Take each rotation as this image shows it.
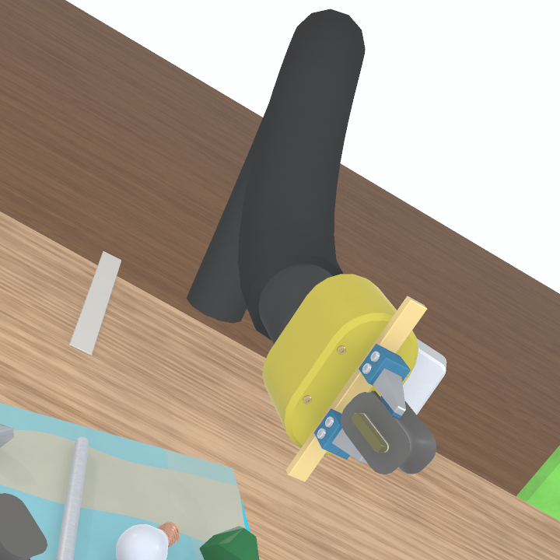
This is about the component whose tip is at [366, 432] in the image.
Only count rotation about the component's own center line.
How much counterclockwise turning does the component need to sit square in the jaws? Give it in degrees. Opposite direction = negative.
9

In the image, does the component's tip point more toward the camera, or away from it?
Toward
